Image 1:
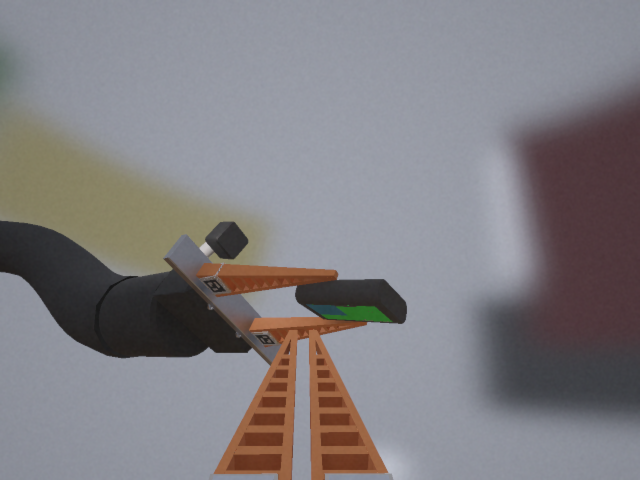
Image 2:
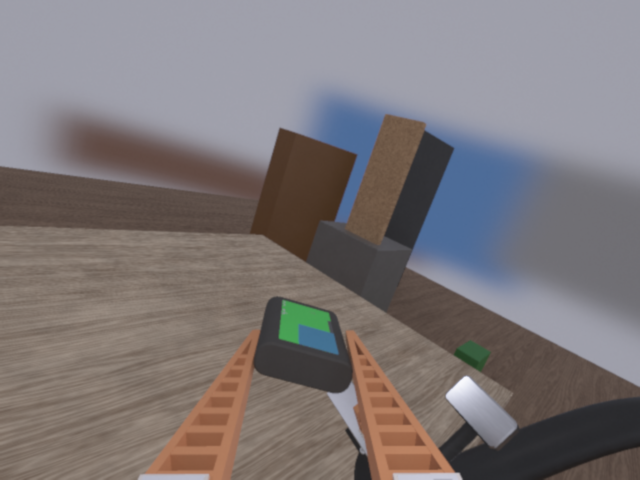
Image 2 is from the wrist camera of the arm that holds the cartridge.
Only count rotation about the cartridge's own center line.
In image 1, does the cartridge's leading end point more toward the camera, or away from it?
Toward

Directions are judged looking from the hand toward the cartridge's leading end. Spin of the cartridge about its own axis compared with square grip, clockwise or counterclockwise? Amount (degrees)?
Clockwise, 17°

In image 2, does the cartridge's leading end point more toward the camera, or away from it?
Away
